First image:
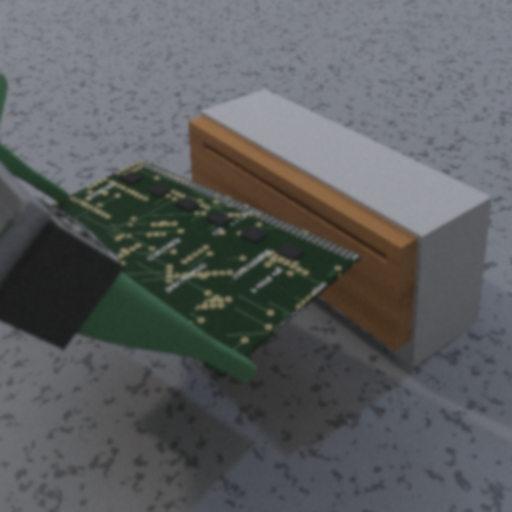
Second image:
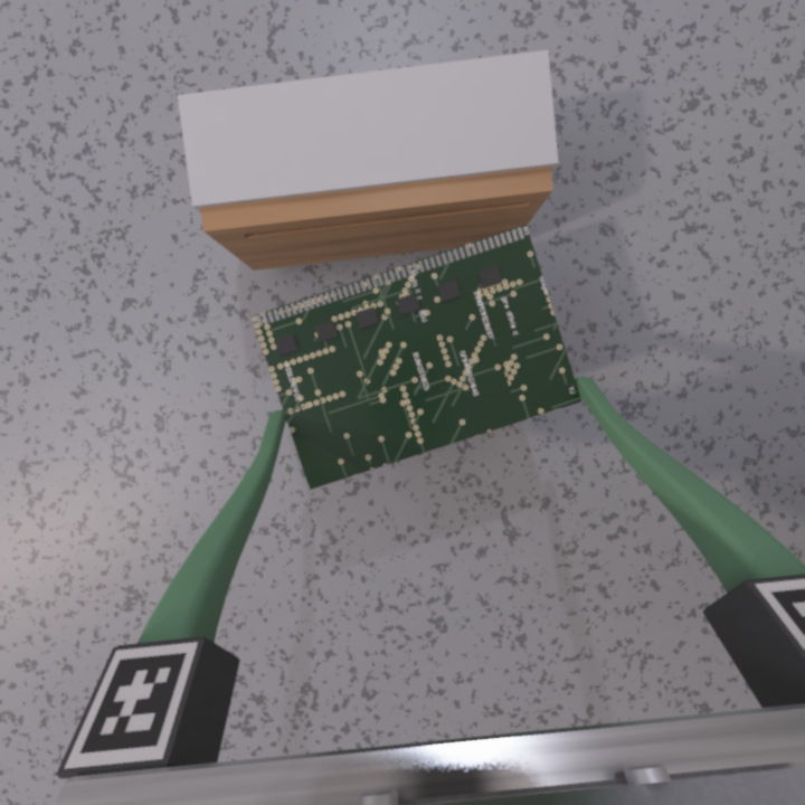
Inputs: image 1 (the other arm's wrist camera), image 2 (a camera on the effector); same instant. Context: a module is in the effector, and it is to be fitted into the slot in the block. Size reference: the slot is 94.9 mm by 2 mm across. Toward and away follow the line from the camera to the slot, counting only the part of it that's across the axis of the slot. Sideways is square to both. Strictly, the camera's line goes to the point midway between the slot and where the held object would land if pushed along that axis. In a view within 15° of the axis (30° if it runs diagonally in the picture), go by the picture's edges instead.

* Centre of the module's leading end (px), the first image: (239, 203)
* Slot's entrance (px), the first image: (282, 194)
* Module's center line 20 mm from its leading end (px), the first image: (197, 229)
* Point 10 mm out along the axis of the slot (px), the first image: (259, 204)
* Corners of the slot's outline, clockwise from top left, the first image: (206, 145), (380, 252), (380, 257), (207, 149)
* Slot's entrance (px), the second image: (386, 220)
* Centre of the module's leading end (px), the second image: (387, 271)
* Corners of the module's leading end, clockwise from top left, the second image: (258, 313), (519, 226), (517, 228), (260, 314)
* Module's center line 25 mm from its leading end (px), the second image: (411, 343)
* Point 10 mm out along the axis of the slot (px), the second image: (389, 250)
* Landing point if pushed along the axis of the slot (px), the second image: (381, 216)
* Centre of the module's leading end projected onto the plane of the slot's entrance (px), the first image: (279, 185)

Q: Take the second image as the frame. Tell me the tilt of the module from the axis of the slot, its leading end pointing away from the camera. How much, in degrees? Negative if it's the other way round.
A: 1

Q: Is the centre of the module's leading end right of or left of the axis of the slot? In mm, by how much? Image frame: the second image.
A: 1.3 mm left

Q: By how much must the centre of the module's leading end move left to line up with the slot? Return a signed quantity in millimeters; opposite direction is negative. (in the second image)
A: -1.3

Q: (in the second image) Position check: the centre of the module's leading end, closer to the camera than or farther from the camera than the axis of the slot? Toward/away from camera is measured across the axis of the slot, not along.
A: Closer

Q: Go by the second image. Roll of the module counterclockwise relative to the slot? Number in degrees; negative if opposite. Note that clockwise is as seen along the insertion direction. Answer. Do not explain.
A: 0

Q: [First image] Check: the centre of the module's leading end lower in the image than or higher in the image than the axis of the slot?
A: Higher

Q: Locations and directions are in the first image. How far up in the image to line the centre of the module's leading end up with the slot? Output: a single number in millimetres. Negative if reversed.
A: -3.0
